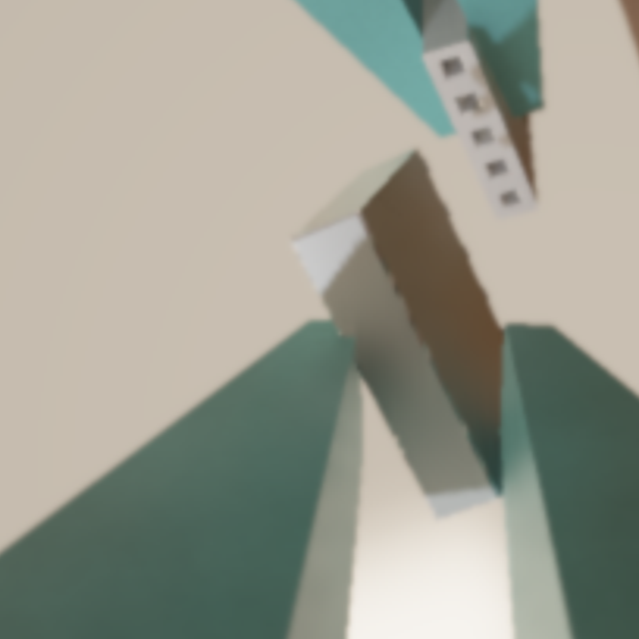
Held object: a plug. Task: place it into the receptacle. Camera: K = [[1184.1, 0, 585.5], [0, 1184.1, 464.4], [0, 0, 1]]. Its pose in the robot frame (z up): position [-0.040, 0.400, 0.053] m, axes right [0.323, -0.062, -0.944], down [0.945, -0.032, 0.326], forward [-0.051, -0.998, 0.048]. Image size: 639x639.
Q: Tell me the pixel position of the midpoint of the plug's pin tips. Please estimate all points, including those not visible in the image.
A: (461, 253)
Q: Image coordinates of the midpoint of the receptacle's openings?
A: (484, 137)
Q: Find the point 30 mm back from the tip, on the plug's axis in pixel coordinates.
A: (417, 341)
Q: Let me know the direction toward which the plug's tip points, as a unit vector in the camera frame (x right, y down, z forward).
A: [0.03, -0.42, 0.91]
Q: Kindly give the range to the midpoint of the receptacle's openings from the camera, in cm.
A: 14.5 cm
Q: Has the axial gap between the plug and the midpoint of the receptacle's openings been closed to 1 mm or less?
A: no
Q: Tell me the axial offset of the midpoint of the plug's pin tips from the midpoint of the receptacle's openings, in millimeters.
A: 17 mm
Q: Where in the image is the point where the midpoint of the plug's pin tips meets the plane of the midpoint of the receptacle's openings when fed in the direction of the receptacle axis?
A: (458, 150)
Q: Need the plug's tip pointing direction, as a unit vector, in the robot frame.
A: [-0.43, -0.89, -0.12]
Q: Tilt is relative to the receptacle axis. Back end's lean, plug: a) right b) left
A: b
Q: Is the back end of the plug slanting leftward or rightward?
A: It slants leftward.
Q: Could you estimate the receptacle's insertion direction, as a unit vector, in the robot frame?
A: [-0.83, -0.54, -0.16]
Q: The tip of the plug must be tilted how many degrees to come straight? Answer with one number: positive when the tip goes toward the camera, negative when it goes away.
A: +30°
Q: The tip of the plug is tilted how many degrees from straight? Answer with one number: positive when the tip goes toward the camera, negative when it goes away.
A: -30°
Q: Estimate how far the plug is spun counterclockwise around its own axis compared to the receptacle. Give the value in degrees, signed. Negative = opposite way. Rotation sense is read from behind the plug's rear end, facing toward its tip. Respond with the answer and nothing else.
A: 7
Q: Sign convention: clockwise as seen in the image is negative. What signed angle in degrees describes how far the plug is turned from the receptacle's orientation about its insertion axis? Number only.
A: 7
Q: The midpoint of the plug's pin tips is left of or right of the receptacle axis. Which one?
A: left
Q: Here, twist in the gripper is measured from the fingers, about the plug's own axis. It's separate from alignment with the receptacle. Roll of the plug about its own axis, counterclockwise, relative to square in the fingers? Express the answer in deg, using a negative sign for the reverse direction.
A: 26
